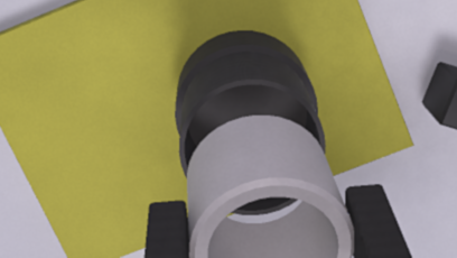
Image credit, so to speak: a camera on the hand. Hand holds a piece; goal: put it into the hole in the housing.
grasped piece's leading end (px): [257, 177]
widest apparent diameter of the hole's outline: 136 px
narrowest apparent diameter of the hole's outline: 125 px
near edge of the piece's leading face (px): [247, 116]
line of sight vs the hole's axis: 29 deg
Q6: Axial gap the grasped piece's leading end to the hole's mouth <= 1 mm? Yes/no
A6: no
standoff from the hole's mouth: 13.3 mm
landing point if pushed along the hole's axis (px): [252, 148]
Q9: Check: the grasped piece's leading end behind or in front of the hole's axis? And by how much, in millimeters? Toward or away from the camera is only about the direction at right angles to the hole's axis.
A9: in front, 0.1 mm
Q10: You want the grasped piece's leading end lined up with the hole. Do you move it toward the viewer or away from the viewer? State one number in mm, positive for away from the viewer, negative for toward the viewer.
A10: 0.1
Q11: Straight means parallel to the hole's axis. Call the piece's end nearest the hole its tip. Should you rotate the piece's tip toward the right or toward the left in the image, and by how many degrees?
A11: Toward the right, 2°
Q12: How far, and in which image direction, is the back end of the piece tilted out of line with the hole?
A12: 2° to the right
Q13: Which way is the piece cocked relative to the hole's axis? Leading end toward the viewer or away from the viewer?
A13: toward
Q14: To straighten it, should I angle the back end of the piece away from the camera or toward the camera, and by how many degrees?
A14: Toward the camera, 7 degrees
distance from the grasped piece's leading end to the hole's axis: 0.2 mm
